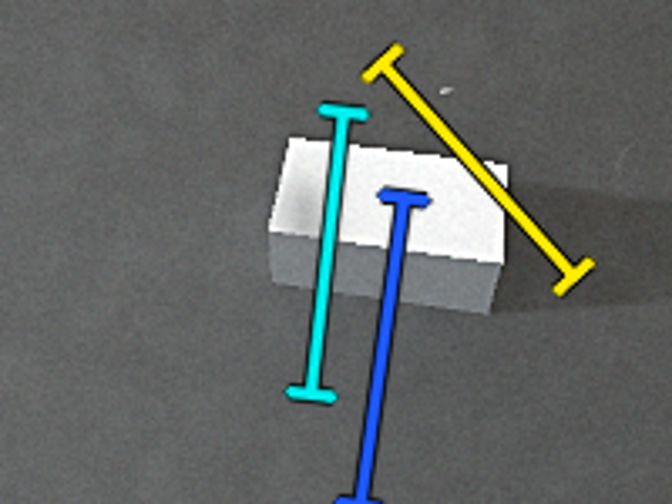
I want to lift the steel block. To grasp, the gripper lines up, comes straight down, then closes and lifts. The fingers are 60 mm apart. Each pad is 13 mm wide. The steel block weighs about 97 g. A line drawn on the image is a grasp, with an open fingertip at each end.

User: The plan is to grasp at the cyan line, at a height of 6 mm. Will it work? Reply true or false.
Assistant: true
